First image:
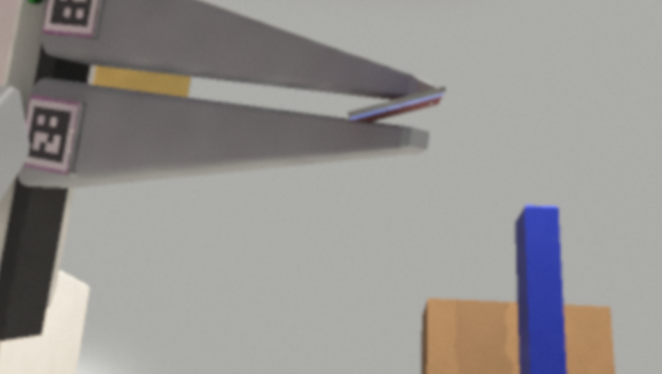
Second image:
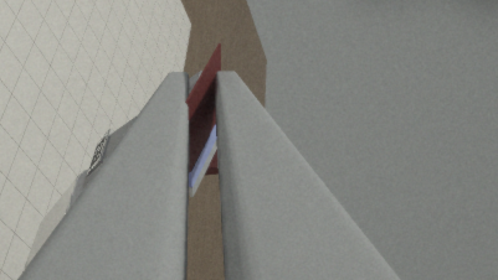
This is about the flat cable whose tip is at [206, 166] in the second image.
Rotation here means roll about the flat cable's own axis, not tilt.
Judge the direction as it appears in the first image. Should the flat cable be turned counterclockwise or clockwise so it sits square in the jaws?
clockwise

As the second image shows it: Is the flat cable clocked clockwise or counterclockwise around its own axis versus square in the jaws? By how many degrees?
clockwise, 23°

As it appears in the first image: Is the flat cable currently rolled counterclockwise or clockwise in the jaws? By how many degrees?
counterclockwise, 23°

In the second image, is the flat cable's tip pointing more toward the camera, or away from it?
away
